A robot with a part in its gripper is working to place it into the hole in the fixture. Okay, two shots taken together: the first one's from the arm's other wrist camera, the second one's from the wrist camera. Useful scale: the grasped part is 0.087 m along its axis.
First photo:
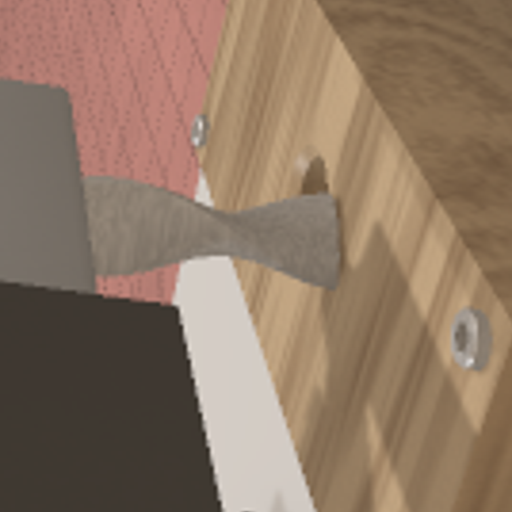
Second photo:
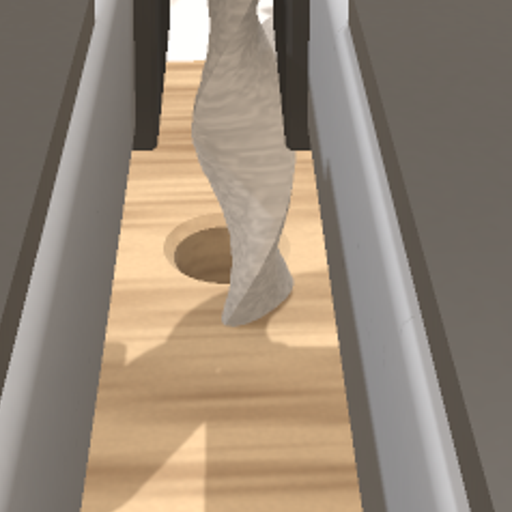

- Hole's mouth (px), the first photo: [305, 207]
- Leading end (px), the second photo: [258, 300]
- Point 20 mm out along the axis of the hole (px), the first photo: [163, 186]
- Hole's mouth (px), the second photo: [226, 246]
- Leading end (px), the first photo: [331, 241]
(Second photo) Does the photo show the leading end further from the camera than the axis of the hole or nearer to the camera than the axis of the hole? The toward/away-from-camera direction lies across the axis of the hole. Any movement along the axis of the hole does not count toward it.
Nearer
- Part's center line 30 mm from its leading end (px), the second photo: [239, 83]
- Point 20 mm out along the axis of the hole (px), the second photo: [227, 113]
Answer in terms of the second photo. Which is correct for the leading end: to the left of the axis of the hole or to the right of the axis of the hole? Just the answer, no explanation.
Right
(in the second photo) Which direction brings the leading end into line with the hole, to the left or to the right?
Left
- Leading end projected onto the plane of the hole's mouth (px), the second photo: [258, 303]
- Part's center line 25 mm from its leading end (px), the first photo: [138, 228]
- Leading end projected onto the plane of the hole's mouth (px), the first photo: [336, 241]
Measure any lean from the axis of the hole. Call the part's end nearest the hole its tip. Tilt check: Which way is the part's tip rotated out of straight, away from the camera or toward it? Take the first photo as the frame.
The tip is rotated 3° toward the camera.
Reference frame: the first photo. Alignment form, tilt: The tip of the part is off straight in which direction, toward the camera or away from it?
The tip is off straight by 3° toward the camera.
